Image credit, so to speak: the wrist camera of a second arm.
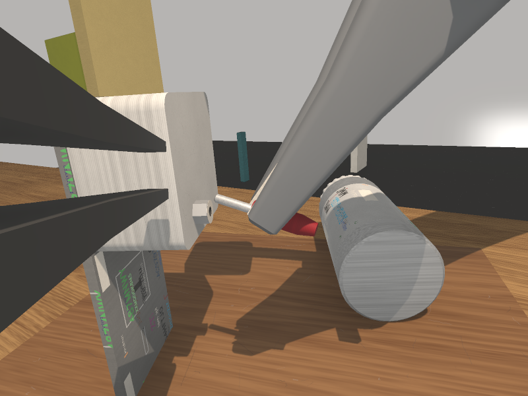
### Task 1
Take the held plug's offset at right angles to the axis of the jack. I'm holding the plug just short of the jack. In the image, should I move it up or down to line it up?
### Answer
down
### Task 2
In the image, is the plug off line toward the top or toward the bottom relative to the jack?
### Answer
Toward the top
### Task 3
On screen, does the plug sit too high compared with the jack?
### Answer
Yes
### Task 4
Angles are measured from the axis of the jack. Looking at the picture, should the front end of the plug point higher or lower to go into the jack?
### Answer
lower
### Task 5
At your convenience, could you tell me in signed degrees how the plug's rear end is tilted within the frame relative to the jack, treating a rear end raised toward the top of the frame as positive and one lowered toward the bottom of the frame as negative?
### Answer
-18°
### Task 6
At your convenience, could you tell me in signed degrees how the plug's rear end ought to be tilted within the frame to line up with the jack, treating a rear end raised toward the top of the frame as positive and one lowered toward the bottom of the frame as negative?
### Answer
+18°
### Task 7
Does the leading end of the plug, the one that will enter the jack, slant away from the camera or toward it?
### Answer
away
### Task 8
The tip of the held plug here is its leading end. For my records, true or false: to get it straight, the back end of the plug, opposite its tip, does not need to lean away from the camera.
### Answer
False
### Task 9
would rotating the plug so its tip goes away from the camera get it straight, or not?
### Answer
no
